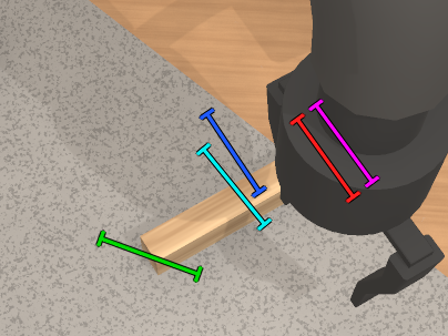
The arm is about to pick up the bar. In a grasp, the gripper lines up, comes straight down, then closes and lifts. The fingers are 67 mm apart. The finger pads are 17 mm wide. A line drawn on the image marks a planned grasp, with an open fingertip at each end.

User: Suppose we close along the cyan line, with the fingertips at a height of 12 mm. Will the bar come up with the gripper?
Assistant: Yes.
